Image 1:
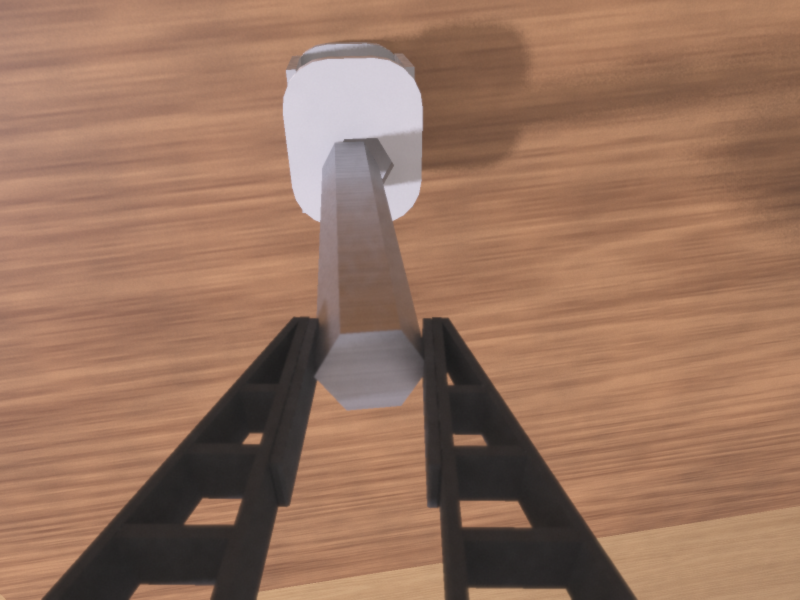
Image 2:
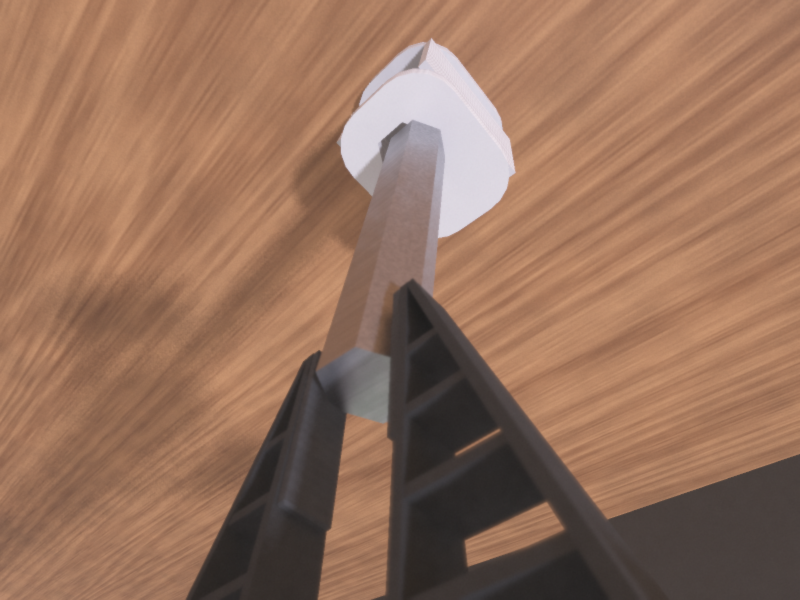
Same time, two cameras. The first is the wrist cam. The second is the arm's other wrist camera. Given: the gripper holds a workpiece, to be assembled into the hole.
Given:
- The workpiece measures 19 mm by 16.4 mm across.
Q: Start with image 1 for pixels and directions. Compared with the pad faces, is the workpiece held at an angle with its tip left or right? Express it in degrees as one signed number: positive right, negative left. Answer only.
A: -7
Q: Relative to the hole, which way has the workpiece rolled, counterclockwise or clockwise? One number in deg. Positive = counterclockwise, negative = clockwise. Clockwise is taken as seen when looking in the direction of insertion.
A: 0
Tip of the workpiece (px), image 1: x=350, y=166
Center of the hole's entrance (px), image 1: x=362, y=166
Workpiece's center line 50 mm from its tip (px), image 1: x=357, y=229
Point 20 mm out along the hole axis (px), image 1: x=365, y=187
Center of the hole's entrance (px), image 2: x=408, y=154
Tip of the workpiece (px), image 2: x=418, y=147
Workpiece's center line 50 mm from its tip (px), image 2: x=403, y=223
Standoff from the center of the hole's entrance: 0.2 mm
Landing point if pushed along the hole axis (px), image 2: x=418, y=147
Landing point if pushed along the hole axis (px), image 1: x=350, y=166
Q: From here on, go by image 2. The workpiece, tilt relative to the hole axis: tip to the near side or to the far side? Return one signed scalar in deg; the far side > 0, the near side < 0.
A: 0
